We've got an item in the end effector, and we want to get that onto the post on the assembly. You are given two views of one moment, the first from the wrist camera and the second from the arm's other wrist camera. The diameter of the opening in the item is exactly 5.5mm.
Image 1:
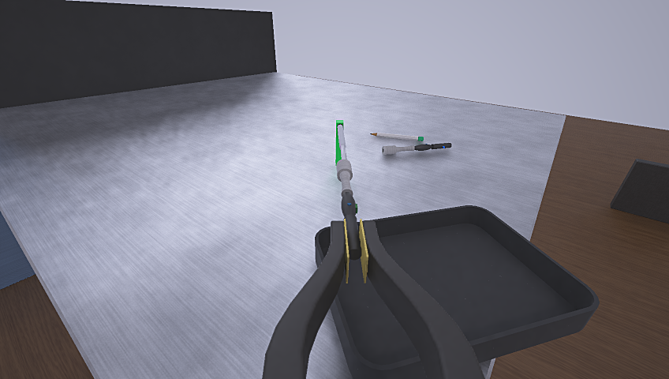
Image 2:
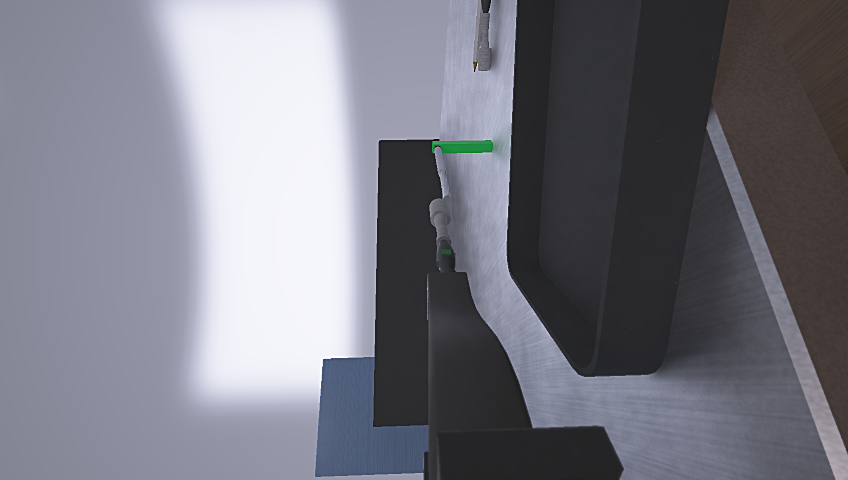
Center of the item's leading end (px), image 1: (343, 165)
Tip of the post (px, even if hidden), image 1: (345, 168)
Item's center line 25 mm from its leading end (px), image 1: (345, 179)
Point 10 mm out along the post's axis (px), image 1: (346, 173)
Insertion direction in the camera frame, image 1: [-0.03, -0.50, 0.87]
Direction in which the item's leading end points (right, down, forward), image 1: [-0.03, -0.50, 0.87]
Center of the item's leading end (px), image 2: (438, 207)
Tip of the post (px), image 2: (447, 198)
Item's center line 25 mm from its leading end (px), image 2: (441, 223)
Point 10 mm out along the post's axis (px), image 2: (448, 204)
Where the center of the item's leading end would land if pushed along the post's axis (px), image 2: (438, 201)
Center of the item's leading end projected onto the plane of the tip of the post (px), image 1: (343, 161)
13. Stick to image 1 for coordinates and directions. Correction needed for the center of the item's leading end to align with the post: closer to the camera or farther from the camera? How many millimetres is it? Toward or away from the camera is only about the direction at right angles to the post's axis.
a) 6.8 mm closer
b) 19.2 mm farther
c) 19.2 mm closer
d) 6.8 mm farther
d
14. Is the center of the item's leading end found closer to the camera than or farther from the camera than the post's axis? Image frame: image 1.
Closer
